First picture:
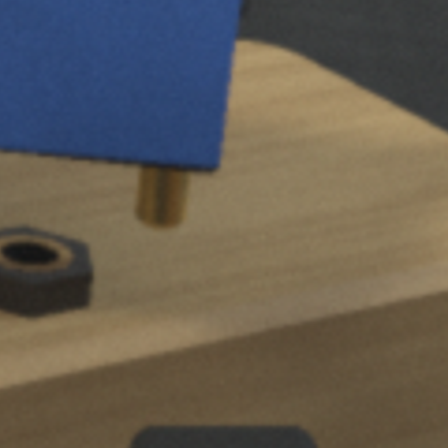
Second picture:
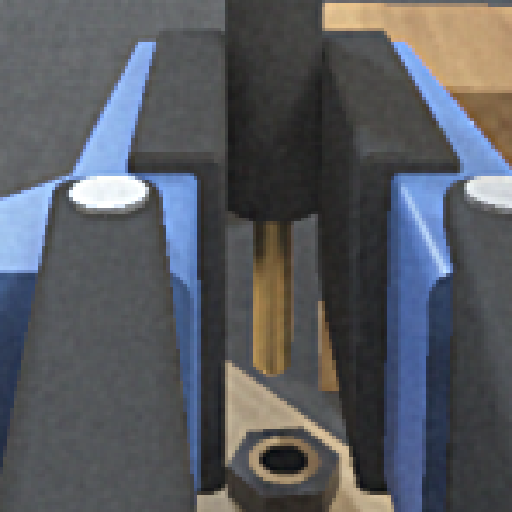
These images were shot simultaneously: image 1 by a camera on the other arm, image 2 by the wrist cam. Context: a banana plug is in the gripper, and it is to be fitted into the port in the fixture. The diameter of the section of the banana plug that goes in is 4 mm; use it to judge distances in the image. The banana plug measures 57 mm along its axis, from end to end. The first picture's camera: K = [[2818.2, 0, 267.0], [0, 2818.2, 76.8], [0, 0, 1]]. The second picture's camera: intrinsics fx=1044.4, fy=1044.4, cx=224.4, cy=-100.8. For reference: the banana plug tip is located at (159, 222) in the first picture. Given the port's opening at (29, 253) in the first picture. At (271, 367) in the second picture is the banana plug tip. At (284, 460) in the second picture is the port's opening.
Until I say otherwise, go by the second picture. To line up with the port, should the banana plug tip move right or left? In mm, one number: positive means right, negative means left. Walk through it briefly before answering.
Bottom at (271, 367), port at (284, 460)
Gap along the axis ≈ 3.5 mm
Pushed straight in, it lands at (271, 398)
Its miss has a component of 12.4 px left
Scale that way ≈ 10.06 px/mm
Offset = 12.4 / 10.06 = 1.2 mm
So: 1.2
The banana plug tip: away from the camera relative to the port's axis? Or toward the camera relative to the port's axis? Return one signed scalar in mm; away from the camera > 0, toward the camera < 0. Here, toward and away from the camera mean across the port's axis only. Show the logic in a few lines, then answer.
The second picture: bottom at (271, 367), port at (284, 460)
The first picture: bottom at (159, 222), port at (29, 253)
Let g be the gap along the axis, d the offset away from the second picture's camera, and s the offset to the right in the second picture
s ≈ -1.2 mm
In the second picture it looks 8.4 mm out along the axis: 0.81 g + 0.58 d = 8.4
In the first picture it looks 9.7 mm across the axis (right is positive): 1.0 d - 0.08 s = 9.7
Solving: g = 3.5 mm, d = 9.6 mm
So: 9.6
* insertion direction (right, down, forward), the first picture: [-0.13, 0.94, 0.33]
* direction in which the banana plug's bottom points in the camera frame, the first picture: [-0.12, 0.93, 0.33]
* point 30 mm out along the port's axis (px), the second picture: (285, 157)
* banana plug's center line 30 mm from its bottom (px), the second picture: (273, 88)
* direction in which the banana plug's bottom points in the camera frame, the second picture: [0.00, 0.99, 0.14]
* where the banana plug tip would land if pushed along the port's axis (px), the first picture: (154, 264)
